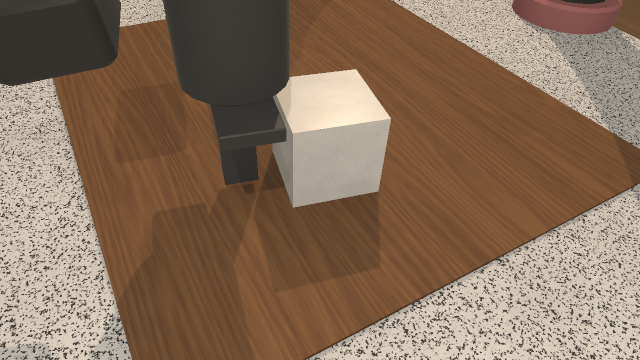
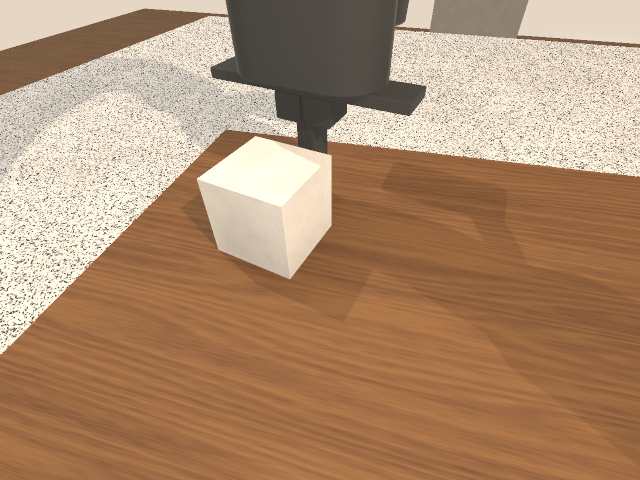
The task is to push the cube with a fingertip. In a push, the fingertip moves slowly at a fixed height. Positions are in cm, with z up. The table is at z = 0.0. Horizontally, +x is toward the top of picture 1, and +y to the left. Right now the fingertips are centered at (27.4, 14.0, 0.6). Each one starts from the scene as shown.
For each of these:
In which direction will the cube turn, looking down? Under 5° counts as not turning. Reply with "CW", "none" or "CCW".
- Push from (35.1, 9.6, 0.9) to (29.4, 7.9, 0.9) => CW
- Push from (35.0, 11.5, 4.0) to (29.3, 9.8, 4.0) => none
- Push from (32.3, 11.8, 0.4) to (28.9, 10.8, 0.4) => CCW
